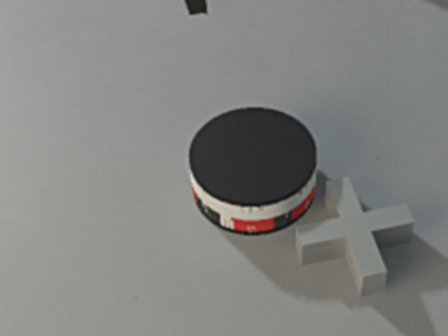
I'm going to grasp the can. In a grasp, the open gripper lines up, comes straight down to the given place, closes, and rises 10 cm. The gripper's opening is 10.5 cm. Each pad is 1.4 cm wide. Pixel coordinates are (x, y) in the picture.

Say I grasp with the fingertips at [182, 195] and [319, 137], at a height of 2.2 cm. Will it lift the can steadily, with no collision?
Yes
